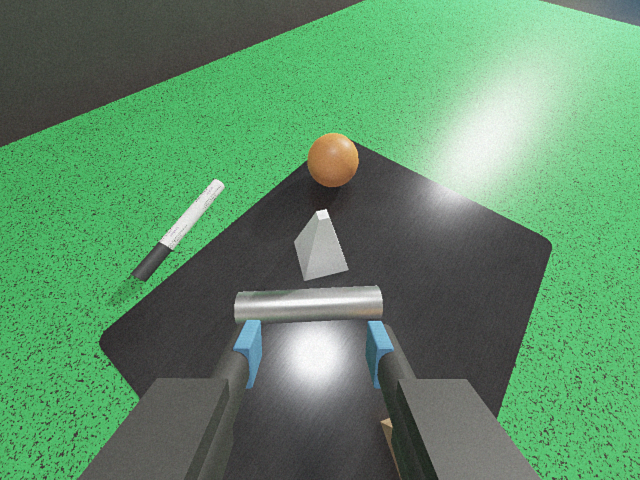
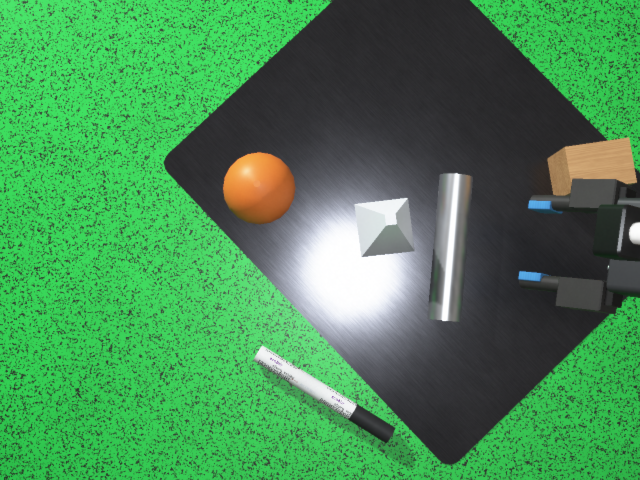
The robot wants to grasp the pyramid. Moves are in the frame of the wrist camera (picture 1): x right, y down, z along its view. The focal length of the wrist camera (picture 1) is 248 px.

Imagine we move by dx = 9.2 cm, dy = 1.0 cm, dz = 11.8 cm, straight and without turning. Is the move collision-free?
No.

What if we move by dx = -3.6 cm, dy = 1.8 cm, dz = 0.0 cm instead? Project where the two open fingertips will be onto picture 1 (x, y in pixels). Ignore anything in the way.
(184, 376) and (289, 376)
